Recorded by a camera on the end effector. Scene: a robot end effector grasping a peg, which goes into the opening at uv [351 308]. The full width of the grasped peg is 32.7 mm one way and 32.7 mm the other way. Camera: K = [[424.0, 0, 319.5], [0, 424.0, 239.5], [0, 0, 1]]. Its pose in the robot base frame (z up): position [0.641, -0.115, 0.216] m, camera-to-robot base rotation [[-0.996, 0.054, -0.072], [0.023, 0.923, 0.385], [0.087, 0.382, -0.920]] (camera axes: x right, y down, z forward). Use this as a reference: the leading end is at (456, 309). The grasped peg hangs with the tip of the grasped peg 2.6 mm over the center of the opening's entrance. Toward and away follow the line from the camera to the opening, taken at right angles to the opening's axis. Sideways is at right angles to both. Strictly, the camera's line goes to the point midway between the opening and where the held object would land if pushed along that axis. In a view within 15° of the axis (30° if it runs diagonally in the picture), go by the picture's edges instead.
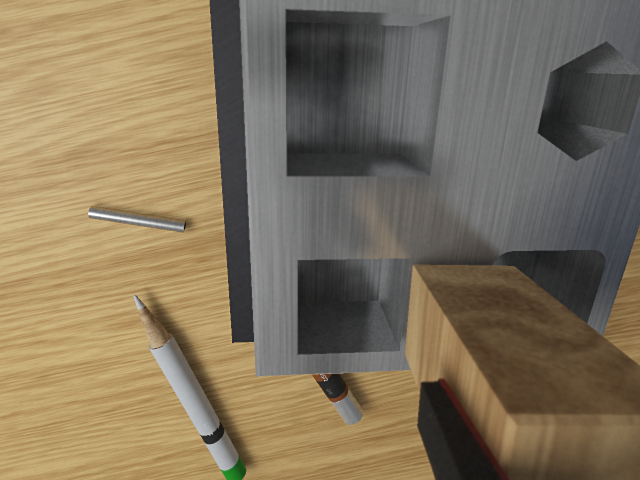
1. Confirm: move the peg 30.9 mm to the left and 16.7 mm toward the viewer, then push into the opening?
Not yet. Tilt the peg's rear end 6° away from the viewer, pivoting on its leading end. Then make that move, and push it straight in.
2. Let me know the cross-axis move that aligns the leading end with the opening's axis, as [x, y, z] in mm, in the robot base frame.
[35.1, -1.5, 0.0]
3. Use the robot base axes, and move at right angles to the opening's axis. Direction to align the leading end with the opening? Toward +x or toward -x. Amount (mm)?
35.1 mm +x
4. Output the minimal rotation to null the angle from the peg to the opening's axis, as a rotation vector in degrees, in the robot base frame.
[-5, -4, 0]
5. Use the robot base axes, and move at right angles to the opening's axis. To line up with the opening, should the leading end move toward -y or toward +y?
-y
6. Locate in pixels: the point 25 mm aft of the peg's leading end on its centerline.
(485, 350)
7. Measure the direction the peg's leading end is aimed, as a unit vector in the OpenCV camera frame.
[-0.01, -0.30, 0.95]
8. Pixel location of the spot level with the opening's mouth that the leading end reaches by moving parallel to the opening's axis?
(453, 305)
